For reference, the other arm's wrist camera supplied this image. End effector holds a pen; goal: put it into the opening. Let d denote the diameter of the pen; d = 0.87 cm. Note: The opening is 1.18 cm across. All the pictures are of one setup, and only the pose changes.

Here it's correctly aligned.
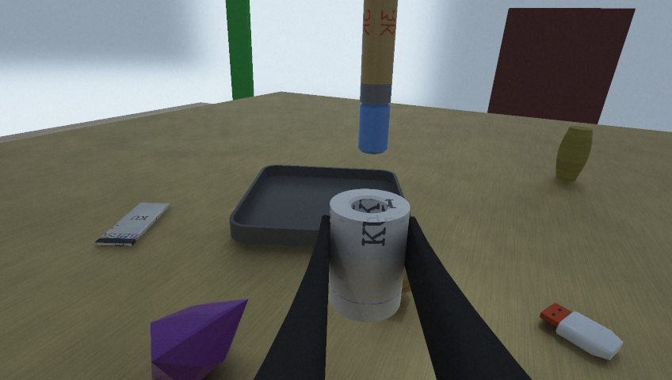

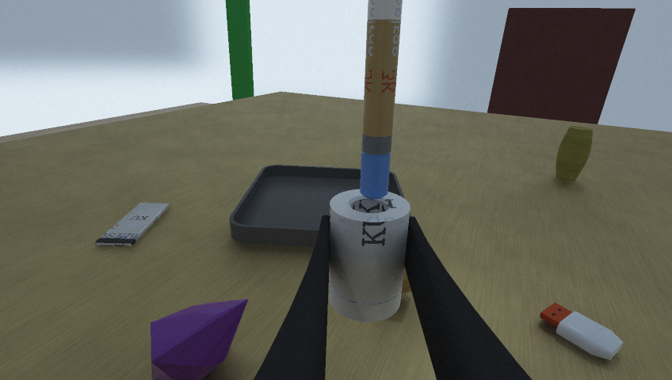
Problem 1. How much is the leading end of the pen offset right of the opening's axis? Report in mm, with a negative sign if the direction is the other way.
1
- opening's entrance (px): [369, 203]
